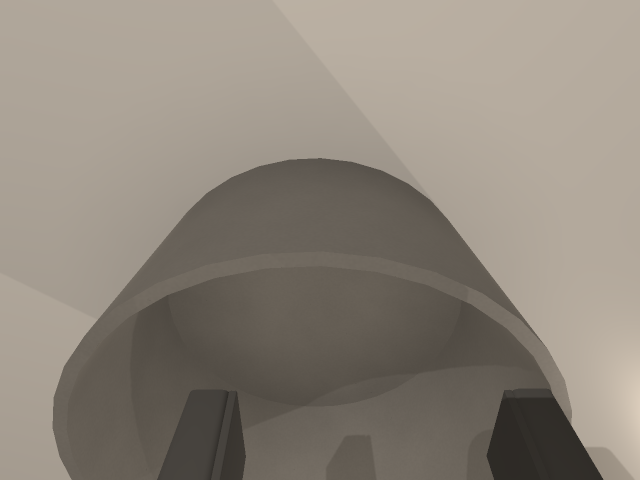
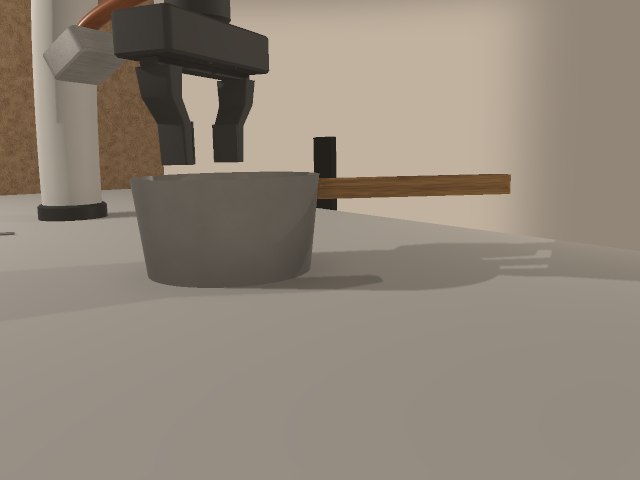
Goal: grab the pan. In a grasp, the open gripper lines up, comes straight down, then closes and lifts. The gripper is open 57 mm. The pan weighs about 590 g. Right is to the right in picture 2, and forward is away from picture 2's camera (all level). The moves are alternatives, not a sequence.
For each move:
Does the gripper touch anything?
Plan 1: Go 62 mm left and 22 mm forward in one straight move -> No
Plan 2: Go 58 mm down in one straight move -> Yes
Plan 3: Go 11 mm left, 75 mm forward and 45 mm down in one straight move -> Yes
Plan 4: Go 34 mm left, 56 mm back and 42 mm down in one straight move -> Yes
